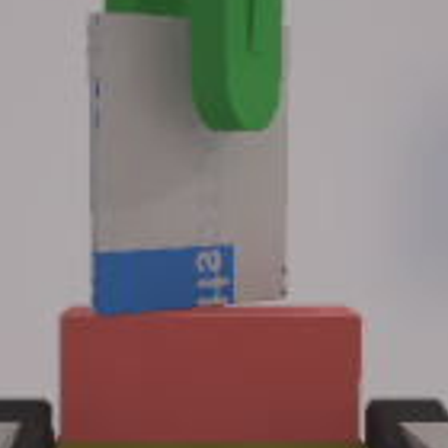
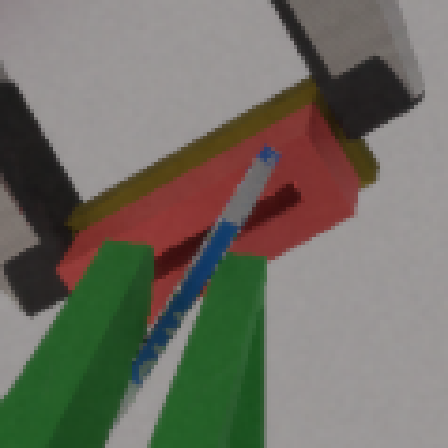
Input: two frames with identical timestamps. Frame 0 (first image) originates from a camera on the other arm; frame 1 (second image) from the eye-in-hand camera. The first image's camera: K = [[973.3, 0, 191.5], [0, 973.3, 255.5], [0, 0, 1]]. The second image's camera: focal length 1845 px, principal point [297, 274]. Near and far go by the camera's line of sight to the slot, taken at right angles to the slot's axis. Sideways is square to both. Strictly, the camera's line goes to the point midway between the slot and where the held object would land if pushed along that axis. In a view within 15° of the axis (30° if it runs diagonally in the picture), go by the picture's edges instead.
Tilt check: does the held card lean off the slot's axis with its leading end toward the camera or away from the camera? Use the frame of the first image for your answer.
away

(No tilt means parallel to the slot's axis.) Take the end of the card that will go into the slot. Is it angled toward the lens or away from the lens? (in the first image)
Away from the lens

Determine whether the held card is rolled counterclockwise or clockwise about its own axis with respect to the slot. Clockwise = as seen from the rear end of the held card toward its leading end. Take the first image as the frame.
counterclockwise

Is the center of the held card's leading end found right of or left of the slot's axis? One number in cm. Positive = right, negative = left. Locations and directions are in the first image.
-0.2

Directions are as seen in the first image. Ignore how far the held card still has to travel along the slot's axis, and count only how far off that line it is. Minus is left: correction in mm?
2 mm

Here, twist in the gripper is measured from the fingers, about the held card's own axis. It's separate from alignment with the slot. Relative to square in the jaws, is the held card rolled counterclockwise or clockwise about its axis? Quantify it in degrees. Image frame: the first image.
26° clockwise
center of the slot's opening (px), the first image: [209, 310]
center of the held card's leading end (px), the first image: [193, 306]
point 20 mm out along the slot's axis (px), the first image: [209, 134]
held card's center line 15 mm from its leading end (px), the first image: [193, 174]
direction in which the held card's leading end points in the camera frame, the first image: [0.00, 0.99, 0.12]
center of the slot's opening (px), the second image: [204, 243]
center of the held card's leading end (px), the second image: [217, 237]
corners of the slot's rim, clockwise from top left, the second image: [107, 283], [291, 183], [302, 201], [118, 301]
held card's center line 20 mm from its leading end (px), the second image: [188, 288]
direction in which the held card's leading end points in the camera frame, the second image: [0.11, -0.28, 0.95]
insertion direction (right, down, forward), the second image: [0.07, -0.33, 0.94]
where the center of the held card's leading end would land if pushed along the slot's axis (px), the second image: [218, 235]
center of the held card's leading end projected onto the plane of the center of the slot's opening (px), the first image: [193, 310]

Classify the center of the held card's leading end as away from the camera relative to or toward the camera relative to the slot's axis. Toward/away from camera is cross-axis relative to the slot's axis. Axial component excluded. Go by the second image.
toward

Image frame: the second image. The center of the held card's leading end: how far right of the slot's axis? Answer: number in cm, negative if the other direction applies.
0.1
